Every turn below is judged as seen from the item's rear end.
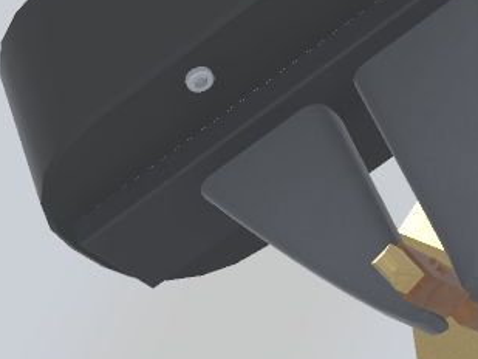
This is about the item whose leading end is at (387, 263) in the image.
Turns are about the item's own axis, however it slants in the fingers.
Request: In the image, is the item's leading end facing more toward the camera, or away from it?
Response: Toward

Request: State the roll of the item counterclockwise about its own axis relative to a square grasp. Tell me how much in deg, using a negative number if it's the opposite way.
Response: -12
